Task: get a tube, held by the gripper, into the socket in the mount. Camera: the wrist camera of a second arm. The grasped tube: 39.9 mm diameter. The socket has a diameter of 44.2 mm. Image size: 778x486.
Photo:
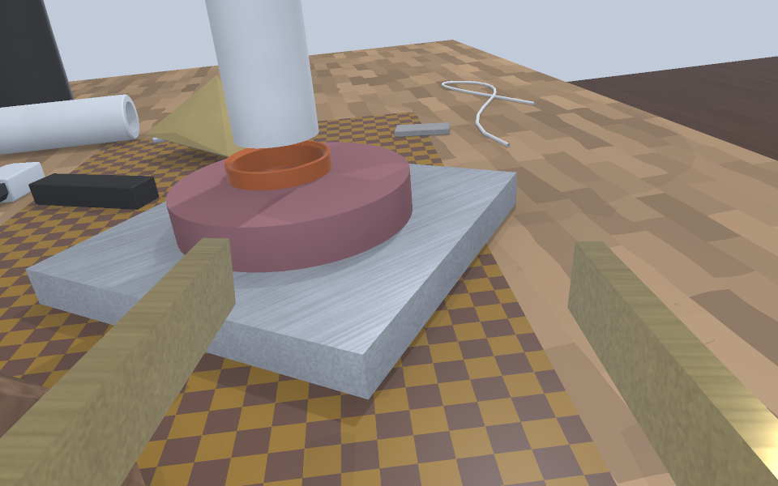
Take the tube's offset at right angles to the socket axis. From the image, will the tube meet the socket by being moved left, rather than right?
Yes

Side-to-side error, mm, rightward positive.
1 mm

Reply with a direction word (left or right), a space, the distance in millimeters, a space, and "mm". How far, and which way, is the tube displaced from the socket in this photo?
right 1 mm
